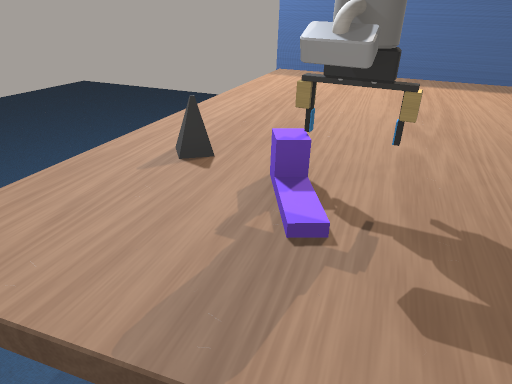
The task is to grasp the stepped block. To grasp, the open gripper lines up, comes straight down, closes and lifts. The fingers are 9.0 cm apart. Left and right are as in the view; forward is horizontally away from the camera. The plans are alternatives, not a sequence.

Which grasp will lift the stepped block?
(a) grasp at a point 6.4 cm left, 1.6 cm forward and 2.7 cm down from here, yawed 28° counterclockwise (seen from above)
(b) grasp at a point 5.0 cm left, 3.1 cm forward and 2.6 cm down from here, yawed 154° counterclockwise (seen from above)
(a)
